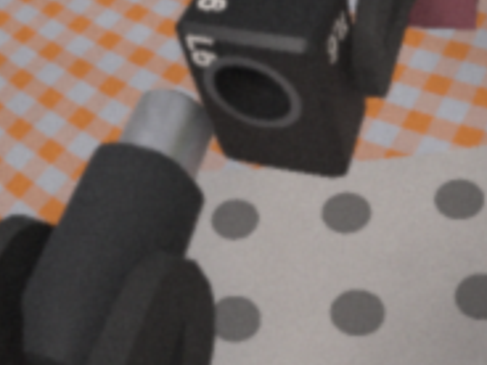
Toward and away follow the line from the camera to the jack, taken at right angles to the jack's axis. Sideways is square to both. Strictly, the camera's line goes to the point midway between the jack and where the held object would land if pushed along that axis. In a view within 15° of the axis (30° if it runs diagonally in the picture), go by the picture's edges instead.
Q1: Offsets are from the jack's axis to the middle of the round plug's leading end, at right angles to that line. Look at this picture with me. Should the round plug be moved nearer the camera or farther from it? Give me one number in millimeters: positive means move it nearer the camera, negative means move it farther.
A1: +5.7 mm
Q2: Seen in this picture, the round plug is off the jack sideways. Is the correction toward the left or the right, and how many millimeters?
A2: Toward the right, 8.4 mm
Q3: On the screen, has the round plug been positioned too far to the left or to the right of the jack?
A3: It has been positioned too far to the left.
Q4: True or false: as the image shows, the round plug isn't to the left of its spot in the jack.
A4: False
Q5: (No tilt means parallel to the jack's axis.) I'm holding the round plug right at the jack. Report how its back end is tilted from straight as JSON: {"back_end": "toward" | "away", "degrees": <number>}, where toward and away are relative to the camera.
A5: {"back_end": "toward", "degrees": 2}
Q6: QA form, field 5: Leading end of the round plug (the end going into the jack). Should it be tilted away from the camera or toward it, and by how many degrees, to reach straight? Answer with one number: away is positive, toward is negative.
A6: -2°
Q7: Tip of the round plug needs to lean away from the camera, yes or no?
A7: No
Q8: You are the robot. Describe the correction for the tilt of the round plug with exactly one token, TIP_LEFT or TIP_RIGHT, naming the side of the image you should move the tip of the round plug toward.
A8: TIP_RIGHT
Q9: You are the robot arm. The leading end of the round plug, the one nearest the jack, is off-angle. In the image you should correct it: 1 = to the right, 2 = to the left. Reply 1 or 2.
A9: 1
